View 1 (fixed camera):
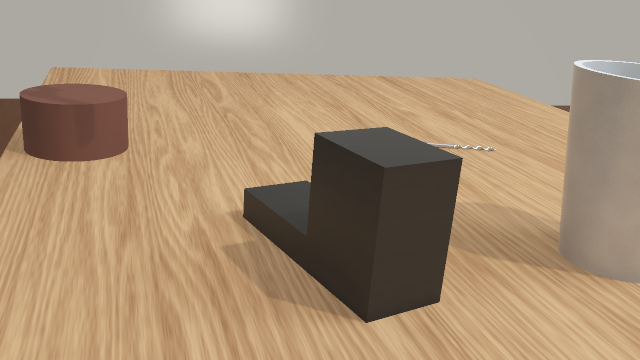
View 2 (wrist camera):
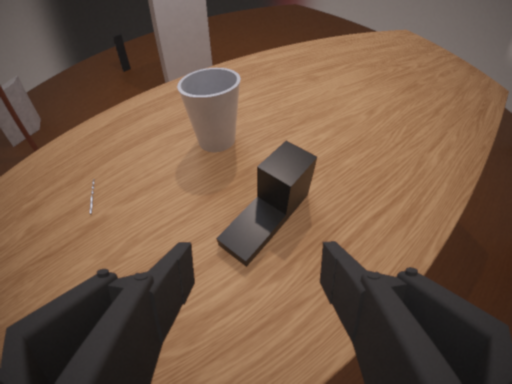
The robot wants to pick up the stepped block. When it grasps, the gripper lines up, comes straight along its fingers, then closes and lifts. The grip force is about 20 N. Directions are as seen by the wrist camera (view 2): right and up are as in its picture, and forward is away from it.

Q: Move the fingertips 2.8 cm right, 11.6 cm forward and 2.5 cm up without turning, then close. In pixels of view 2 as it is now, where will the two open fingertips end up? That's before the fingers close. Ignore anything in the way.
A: (253, 202) and (319, 201)

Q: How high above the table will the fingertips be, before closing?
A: 3.9 cm

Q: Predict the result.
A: It slips out as the fingers close.

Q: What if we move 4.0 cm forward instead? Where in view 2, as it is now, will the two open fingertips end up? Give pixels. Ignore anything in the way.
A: (208, 246) and (305, 245)

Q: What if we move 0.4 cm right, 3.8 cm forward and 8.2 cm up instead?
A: (214, 118) and (311, 118)

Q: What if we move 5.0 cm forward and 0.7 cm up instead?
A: (210, 232) and (303, 232)

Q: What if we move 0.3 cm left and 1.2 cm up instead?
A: (186, 238) and (315, 238)
